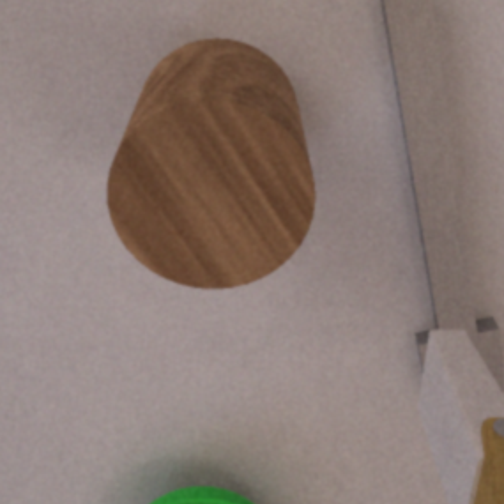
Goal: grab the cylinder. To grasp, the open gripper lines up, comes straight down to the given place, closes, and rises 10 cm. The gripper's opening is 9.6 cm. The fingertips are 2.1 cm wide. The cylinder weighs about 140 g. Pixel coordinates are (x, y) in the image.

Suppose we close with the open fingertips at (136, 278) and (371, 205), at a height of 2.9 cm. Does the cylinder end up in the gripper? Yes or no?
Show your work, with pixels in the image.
Way in: clear.
The fingers overlap it by 4.5 cm from their tips.
They meet a corner or a slope.
That's too steep for friction to hold.
Answer: No
